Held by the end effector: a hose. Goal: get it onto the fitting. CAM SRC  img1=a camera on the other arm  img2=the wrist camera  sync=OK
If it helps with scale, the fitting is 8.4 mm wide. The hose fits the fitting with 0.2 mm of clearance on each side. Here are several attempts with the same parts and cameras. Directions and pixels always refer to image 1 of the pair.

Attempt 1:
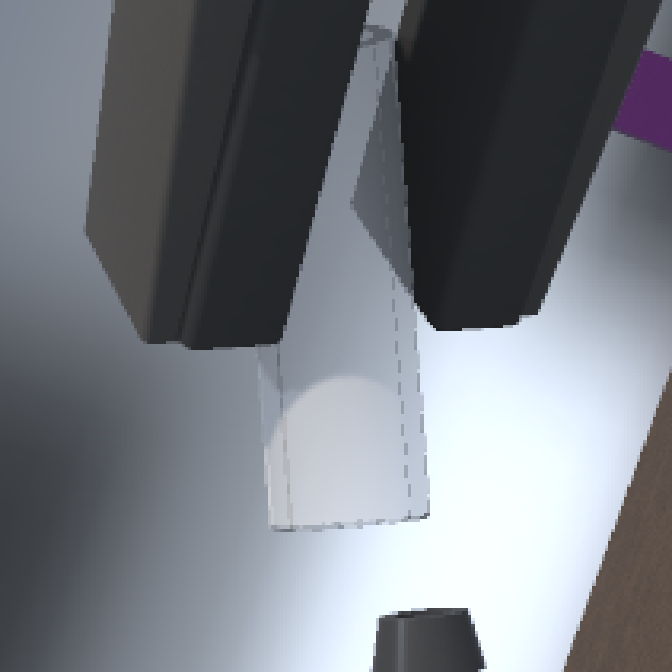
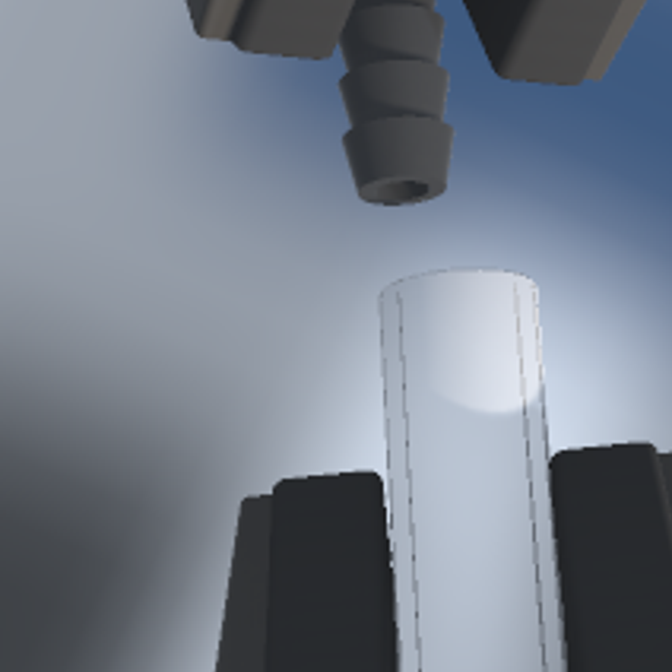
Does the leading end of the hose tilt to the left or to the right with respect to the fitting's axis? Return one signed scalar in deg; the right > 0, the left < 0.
-1
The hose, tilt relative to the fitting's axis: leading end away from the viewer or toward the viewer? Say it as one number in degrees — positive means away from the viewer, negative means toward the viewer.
-1
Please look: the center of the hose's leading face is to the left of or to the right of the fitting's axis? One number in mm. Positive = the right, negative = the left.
-4.7
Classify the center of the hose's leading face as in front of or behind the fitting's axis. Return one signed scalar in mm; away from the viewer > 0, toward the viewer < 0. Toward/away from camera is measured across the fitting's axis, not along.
1.8
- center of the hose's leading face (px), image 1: [350, 524]
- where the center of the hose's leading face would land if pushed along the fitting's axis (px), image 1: [358, 617]
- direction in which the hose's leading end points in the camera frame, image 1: [0.08, 1.00, -0.04]
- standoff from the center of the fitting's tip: 6.8 mm

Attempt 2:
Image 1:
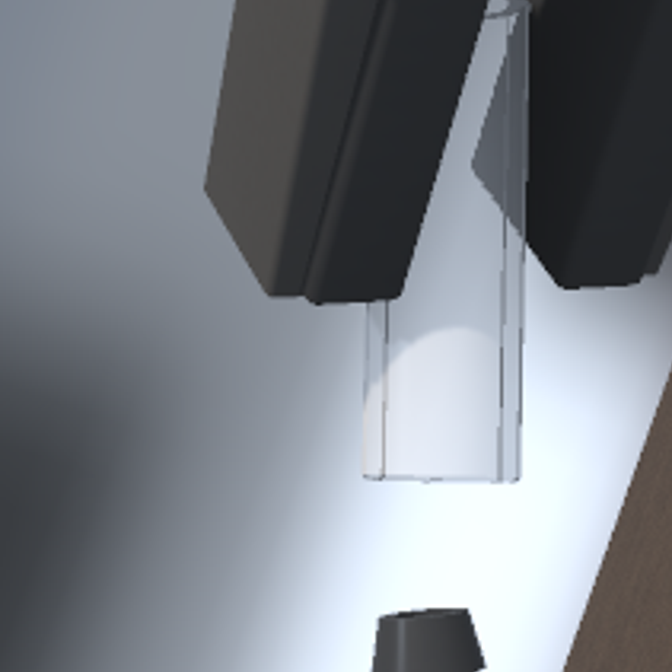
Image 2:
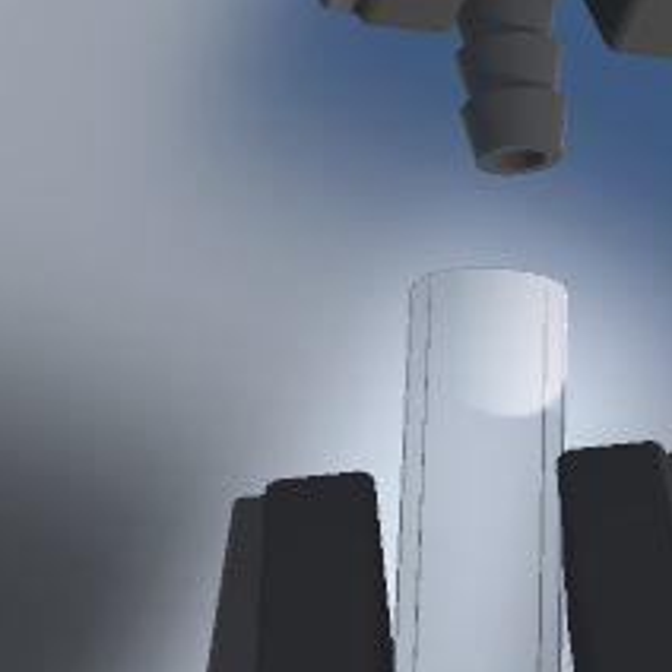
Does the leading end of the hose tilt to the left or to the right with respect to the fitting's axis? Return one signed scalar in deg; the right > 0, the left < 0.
-6
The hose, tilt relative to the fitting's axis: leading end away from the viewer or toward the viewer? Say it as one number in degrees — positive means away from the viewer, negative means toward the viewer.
-3
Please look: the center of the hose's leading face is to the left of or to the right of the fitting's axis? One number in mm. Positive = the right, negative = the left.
2.1
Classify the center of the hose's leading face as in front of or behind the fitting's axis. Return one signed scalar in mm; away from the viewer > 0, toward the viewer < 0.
2.9
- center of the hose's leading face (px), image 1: [441, 481]
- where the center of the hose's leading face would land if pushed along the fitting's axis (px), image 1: [451, 607]
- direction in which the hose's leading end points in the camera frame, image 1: [-0.02, 1.00, -0.08]
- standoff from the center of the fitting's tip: 9.3 mm

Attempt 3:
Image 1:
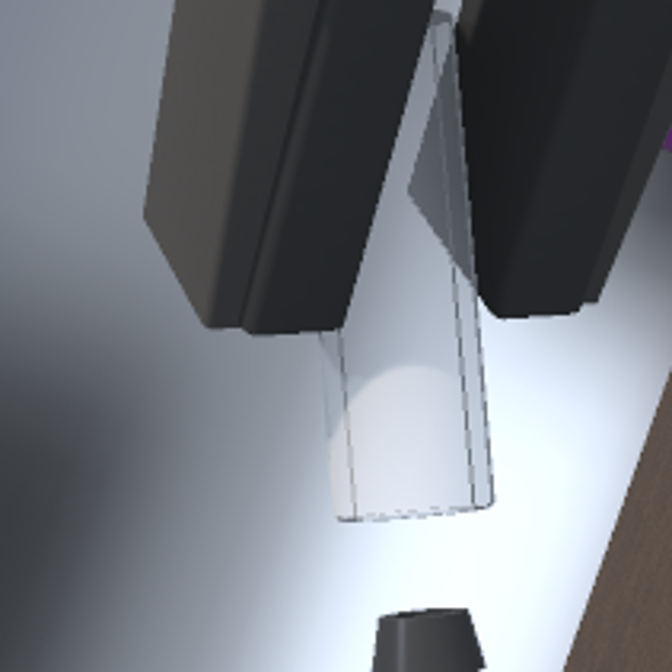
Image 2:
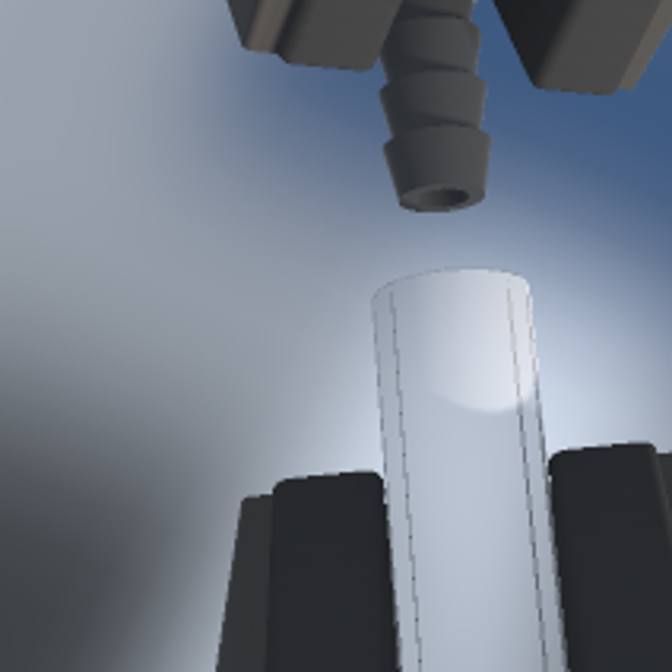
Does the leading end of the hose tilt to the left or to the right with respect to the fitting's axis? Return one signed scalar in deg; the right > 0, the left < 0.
0
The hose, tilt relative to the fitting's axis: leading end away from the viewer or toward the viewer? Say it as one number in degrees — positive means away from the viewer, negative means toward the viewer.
0
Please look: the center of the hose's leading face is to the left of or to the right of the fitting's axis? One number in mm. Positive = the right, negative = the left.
0.0
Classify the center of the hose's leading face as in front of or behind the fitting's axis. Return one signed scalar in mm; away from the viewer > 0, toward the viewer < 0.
0.0
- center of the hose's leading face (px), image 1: [415, 513]
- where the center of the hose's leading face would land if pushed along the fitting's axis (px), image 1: [423, 613]
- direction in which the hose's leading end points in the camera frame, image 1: [0.09, 1.00, -0.02]
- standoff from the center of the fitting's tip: 7.2 mm

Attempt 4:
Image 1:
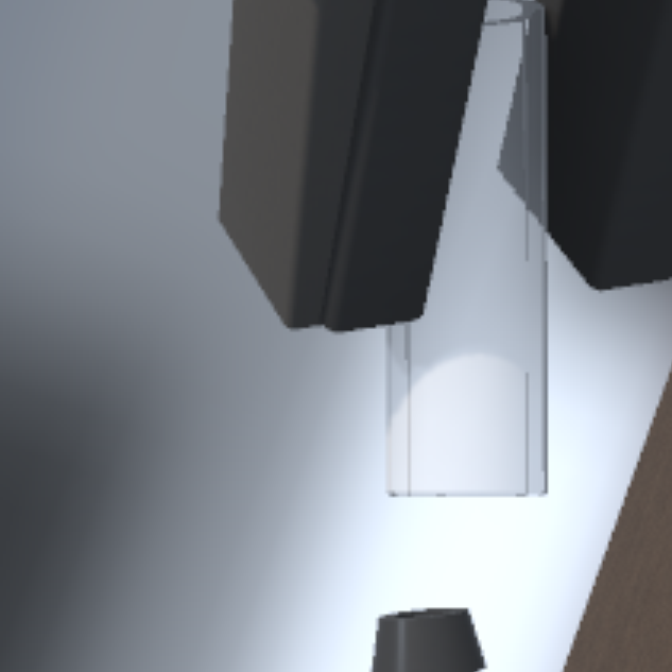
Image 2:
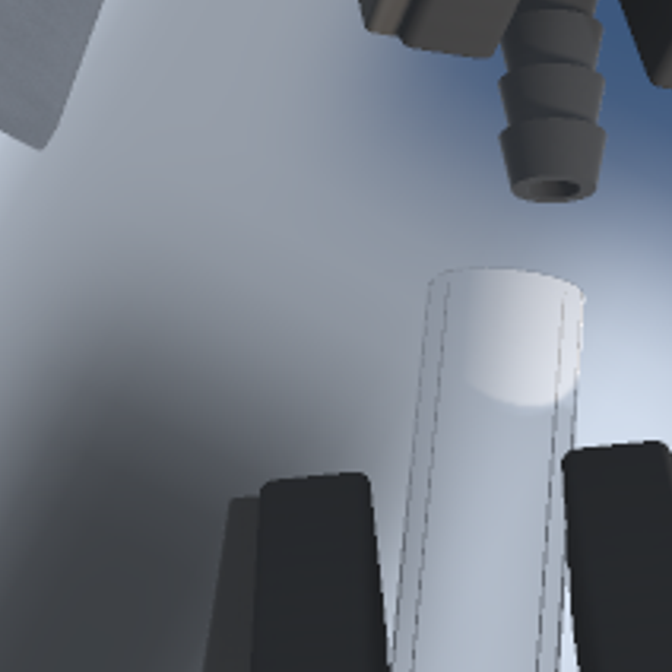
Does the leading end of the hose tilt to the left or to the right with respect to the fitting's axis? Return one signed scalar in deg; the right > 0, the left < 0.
-5
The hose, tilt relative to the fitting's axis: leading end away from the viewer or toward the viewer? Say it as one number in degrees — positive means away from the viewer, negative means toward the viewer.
-2
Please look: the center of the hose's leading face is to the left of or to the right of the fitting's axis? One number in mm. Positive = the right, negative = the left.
3.9
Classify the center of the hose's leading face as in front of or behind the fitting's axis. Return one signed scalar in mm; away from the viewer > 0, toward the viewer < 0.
0.5
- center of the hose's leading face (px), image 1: [467, 496]
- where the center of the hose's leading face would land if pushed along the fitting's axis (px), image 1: [477, 607]
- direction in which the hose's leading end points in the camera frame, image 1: [0.01, 1.00, -0.06]
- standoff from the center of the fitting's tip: 8.1 mm

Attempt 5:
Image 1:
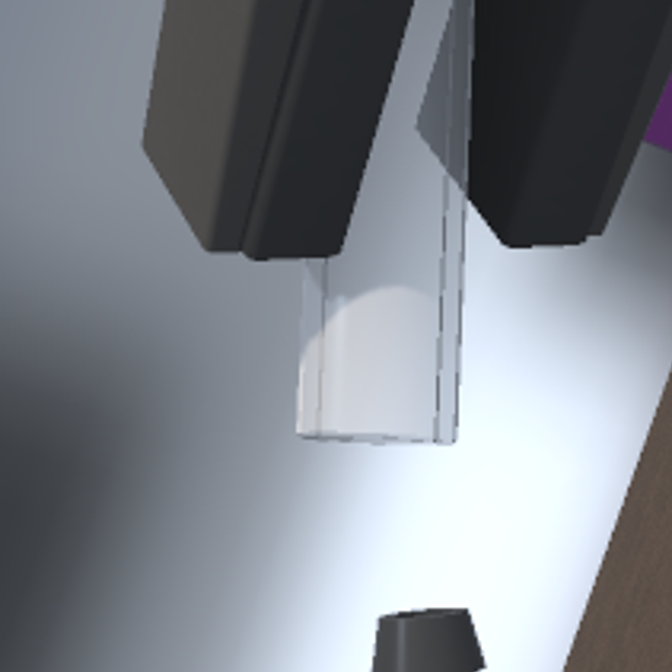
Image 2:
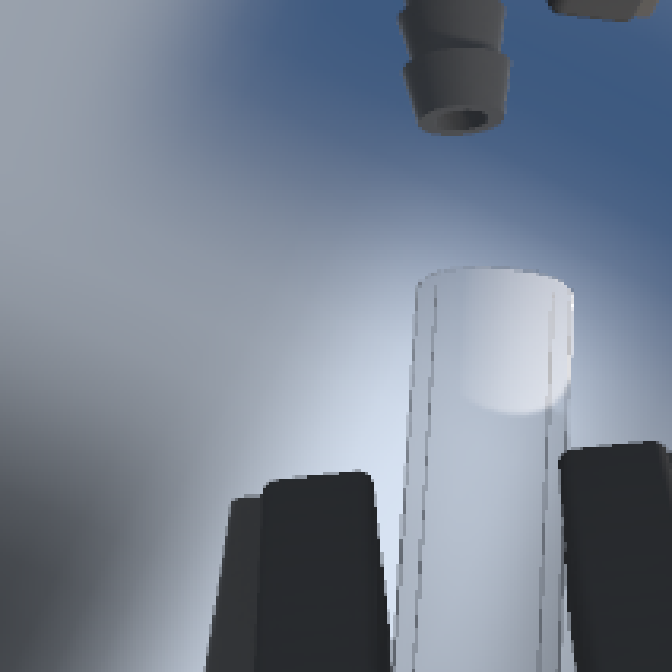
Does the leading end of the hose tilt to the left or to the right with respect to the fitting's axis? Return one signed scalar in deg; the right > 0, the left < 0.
-7
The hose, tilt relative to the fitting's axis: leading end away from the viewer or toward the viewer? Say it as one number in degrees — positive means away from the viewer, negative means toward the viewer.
-3
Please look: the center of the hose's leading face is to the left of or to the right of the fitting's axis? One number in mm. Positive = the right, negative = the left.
-2.3
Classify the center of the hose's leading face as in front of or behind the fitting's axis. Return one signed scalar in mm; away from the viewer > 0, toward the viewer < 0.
1.4
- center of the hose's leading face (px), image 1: [376, 440]
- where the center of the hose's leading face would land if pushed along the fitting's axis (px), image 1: [391, 614]
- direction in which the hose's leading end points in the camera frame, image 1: [-0.03, 1.00, -0.08]
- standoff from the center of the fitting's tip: 12.7 mm

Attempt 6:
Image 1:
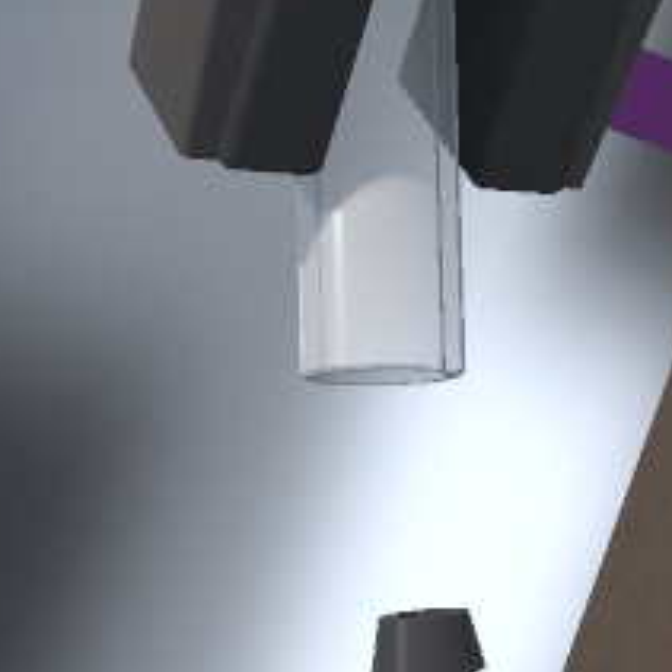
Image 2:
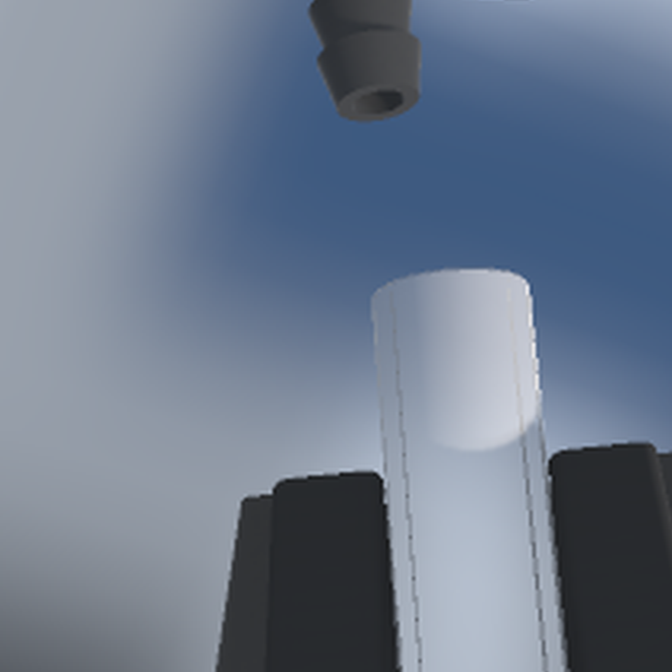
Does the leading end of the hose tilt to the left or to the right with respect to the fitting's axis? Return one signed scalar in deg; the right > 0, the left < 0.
-3
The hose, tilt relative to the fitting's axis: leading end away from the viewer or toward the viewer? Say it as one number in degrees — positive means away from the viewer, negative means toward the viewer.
-6
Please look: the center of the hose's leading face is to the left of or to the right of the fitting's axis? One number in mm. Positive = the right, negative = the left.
-1.4
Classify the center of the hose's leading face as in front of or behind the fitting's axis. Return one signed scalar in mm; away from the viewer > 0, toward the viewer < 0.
-3.0
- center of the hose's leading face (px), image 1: [383, 377]
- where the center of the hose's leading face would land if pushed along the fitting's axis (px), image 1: [404, 619]
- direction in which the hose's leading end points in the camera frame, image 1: [0.04, 0.99, -0.12]
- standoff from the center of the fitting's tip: 17.2 mm
